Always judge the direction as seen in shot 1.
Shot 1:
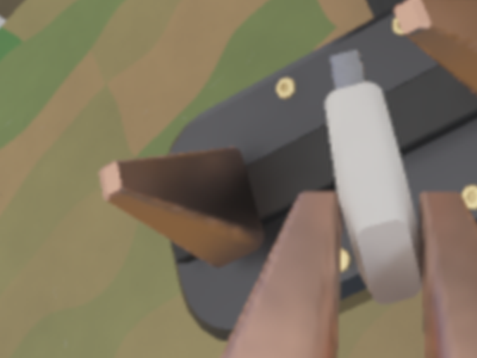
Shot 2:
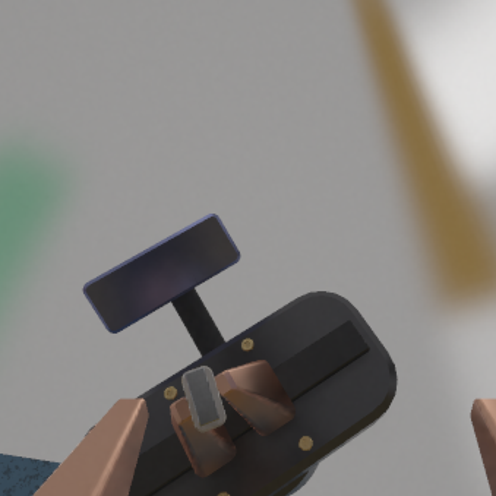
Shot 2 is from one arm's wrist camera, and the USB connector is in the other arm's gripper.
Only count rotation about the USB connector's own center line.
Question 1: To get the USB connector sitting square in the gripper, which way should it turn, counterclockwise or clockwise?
clockwise
